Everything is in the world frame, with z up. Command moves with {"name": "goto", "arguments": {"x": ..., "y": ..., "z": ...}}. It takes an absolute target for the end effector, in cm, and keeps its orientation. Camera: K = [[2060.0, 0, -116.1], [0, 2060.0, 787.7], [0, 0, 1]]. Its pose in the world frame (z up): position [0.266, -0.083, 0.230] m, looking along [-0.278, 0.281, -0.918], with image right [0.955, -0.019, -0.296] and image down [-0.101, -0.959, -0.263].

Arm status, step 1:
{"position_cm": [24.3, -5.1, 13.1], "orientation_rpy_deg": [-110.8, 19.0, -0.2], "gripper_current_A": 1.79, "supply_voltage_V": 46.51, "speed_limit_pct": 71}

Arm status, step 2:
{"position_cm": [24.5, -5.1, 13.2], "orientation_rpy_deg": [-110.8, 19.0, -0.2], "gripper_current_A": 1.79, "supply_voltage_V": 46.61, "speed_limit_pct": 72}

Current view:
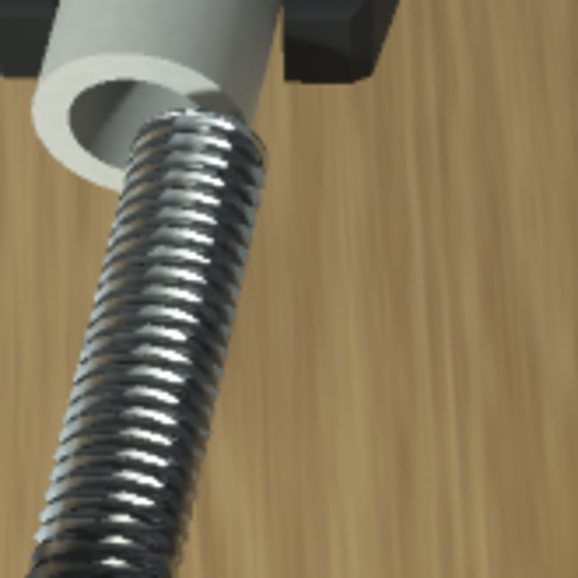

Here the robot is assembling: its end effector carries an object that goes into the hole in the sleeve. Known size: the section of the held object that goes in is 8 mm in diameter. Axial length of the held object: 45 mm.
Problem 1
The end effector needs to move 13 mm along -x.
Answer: {"name": "goto", "arguments": {"x": 23.2, "y": -5.1, "z": 13.2}}
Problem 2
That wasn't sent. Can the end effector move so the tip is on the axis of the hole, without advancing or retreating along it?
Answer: {"name": "goto", "arguments": {"x": 24.1, "y": -5.0, "z": 13.1}}
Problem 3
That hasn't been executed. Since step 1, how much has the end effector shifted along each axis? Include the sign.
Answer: [0.2, 0.0, 0.1]
